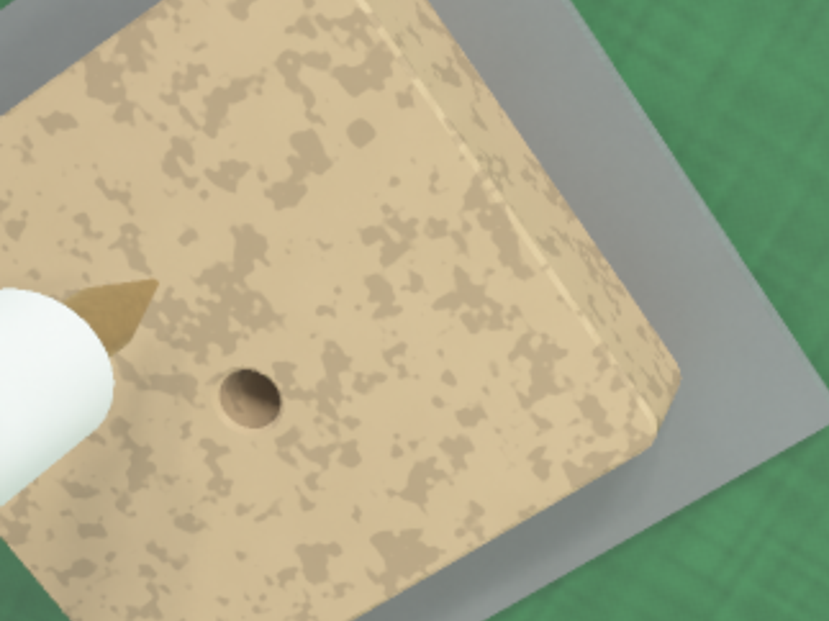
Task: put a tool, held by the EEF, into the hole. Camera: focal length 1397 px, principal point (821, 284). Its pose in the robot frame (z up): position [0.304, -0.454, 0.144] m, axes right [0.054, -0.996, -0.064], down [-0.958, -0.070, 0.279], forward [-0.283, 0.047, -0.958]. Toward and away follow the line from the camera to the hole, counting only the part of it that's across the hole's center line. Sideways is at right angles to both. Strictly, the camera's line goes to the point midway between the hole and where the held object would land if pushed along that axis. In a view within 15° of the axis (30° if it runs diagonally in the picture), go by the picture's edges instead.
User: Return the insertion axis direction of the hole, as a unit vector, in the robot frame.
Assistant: [0.00, 0.00, -1.00]
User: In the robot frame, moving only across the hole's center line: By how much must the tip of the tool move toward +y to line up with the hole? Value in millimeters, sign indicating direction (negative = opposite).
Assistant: -4
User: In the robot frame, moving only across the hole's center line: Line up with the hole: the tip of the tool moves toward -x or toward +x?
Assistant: -x
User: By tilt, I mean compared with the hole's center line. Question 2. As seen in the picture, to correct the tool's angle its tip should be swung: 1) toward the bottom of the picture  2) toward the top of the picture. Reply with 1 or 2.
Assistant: 1
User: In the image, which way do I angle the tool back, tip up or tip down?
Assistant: Tip down
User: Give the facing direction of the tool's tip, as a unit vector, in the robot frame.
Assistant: [0.07, 0.01, -1.00]
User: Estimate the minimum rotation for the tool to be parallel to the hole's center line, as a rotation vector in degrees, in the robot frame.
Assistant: [0, 4, 0]
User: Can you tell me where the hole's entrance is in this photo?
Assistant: (247, 401)
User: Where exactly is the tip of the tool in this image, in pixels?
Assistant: (154, 283)
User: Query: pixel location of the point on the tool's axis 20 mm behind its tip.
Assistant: (23, 373)
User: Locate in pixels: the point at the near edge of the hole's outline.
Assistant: (271, 385)
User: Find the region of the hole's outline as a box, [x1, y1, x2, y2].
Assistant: [216, 371, 278, 430]
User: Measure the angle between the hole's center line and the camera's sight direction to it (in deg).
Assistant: 33°
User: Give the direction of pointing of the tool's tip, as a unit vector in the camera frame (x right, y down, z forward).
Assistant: [0.06, -0.35, 0.93]
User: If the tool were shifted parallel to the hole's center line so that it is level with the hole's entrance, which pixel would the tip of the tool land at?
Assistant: (196, 260)
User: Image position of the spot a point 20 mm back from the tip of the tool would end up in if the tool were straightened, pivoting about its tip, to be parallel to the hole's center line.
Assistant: (18, 355)
